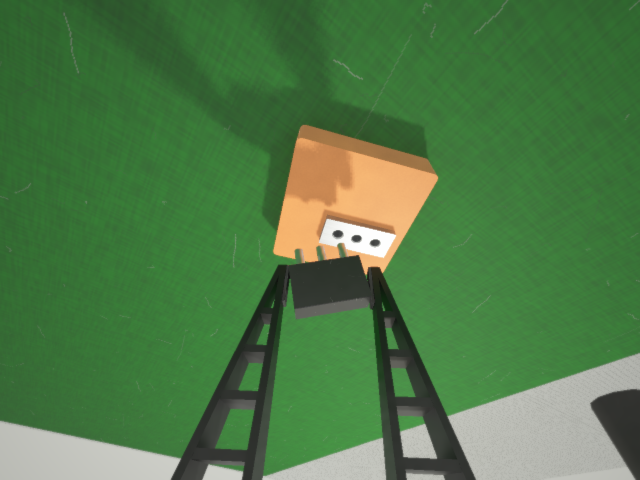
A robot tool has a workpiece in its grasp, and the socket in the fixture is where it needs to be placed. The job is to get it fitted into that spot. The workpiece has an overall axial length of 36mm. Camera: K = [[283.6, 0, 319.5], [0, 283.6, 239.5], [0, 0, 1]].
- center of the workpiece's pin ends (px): [319, 247]
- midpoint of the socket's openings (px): [356, 239]
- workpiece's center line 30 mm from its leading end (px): [330, 296]
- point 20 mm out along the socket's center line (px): [358, 261]
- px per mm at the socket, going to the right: 1.6
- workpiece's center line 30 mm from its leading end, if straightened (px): [316, 289]
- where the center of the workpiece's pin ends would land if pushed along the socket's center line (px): [321, 229]

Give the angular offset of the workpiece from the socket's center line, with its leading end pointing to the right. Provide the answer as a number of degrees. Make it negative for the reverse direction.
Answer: -12

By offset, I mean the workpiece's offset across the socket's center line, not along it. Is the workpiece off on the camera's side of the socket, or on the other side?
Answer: the camera's side

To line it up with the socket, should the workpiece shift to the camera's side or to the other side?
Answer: the other side

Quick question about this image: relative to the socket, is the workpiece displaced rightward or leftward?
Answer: It's displaced leftward.

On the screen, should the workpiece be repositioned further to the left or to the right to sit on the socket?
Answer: It should be repositioned further to the right.

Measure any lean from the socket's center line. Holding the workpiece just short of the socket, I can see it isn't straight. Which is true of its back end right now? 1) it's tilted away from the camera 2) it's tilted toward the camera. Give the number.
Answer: 1

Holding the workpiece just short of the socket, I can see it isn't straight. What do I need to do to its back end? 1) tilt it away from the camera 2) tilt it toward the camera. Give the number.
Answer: 2

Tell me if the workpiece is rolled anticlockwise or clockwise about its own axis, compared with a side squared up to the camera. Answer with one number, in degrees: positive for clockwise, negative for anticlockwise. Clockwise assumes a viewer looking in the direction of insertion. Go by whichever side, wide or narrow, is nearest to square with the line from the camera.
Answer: +8

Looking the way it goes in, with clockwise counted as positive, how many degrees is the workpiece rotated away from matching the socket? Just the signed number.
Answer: -15

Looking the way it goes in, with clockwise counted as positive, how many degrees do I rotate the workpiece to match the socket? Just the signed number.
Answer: +15
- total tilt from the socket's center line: 19°
